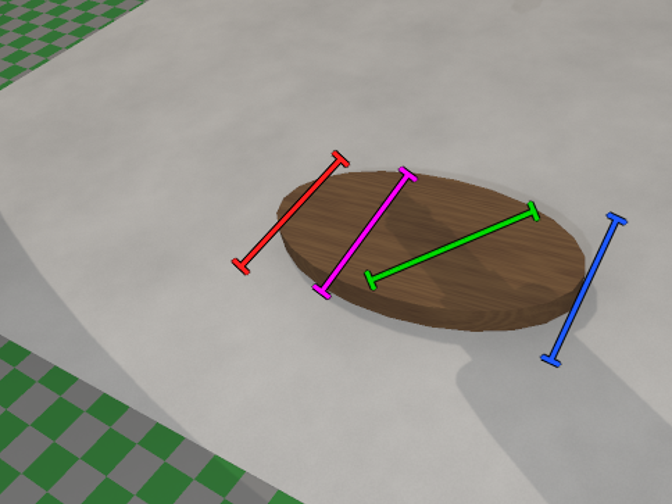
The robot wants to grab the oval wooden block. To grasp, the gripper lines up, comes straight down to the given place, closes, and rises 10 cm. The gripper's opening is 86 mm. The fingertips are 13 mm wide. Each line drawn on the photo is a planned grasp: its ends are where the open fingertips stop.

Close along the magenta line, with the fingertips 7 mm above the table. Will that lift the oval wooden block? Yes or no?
Yes
